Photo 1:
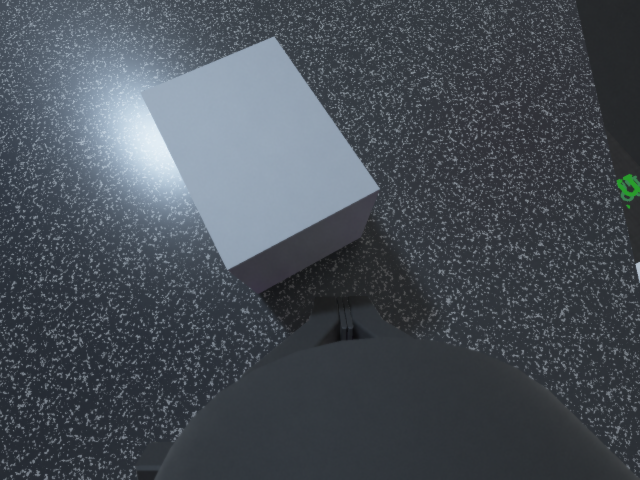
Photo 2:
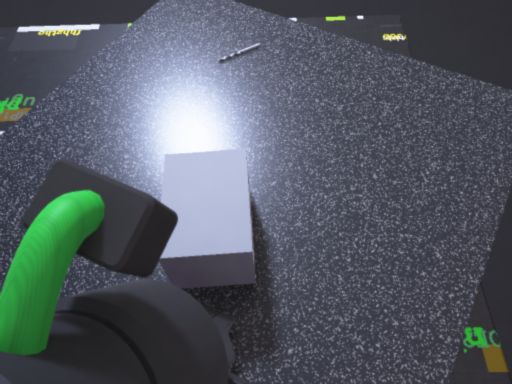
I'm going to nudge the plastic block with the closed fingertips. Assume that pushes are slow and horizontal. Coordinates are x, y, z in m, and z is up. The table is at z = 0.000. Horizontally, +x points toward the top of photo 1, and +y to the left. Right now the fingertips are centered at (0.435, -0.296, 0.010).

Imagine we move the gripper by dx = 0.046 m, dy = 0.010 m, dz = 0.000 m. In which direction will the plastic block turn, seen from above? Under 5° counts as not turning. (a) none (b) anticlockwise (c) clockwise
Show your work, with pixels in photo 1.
The push goes from (341, 314) to (319, 216).
In photo 1, it goes mostly up.
The center of mass is at (265, 174). Projected to the push's height, it's at (270, 191).
The push's line passes right of the center of mass.
Pushing up, right of the center of mass, turns it counterclockwise.
Answer: b
